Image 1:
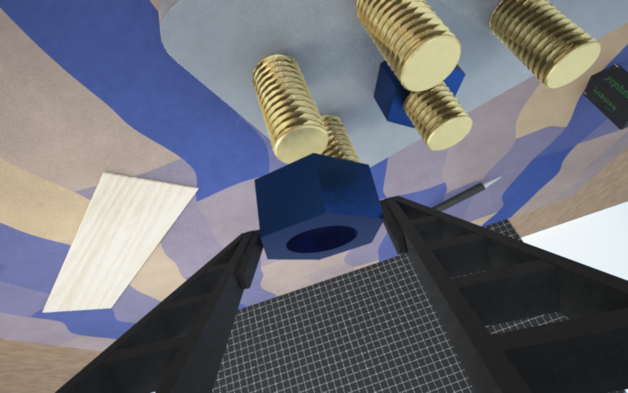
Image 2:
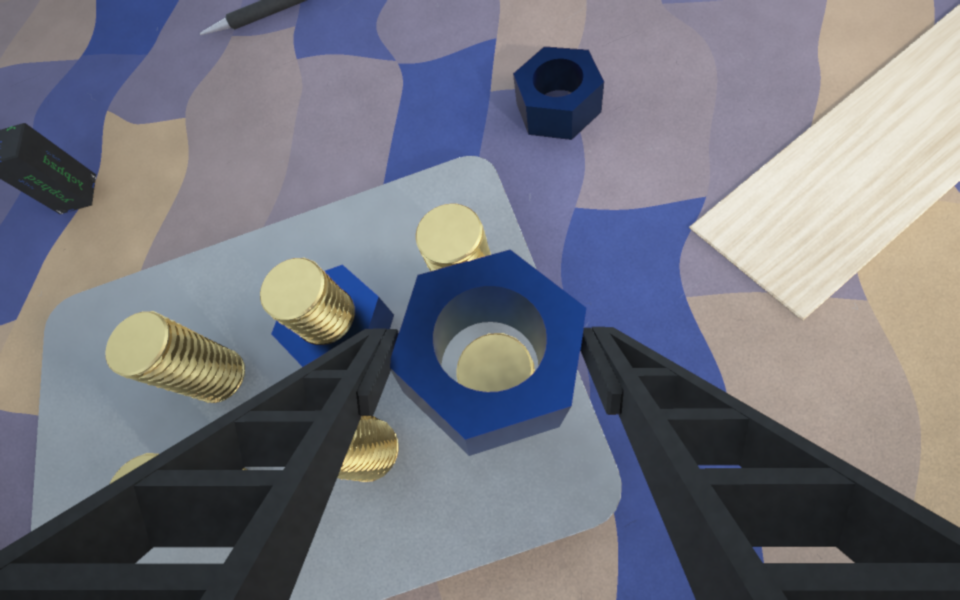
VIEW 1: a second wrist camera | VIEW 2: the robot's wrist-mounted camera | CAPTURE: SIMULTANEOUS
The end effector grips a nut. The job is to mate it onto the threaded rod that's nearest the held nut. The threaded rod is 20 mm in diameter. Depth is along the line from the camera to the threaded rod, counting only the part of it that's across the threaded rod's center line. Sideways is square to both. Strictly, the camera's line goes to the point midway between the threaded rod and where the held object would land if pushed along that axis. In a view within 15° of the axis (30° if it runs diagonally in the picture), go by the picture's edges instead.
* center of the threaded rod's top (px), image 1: [302, 147]
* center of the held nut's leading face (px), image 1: [311, 187]
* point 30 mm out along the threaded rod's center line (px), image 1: [329, 222]
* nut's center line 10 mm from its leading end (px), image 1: [317, 217]
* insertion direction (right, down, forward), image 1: [-0.29, -0.81, 0.50]
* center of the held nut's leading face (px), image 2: [489, 366]
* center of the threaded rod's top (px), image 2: [494, 369]
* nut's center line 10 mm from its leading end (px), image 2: [489, 349]
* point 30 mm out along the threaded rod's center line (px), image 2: [474, 329]
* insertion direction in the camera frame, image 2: [0.15, 0.38, 0.91]
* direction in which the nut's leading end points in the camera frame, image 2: [0.02, 0.44, 0.90]
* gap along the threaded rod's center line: 19 mm
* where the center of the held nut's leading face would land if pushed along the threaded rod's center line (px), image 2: [500, 387]
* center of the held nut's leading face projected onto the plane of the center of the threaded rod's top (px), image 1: [294, 140]
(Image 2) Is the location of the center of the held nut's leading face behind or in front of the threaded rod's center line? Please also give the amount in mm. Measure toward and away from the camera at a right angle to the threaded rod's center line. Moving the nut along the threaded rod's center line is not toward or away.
in front, 5 mm
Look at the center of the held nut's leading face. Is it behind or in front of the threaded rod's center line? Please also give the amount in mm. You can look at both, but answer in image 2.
in front, 5 mm
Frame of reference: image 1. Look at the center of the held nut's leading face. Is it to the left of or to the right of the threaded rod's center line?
left
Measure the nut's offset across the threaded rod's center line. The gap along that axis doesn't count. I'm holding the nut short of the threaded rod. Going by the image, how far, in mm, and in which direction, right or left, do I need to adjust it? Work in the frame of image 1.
2 mm, right
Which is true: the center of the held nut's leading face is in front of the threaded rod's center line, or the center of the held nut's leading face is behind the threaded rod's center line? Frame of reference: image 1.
in front
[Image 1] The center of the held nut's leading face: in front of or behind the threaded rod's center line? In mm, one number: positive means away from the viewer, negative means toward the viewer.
-5
